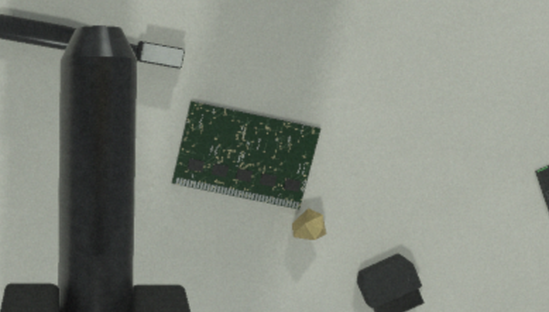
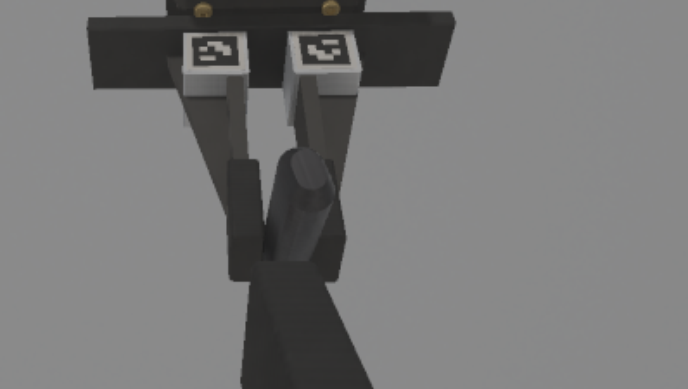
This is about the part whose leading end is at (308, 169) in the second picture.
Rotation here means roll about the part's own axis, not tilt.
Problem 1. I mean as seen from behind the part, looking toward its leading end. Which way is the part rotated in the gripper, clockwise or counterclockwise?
clockwise

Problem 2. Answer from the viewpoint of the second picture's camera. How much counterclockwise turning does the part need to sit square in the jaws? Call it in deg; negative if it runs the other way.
-16
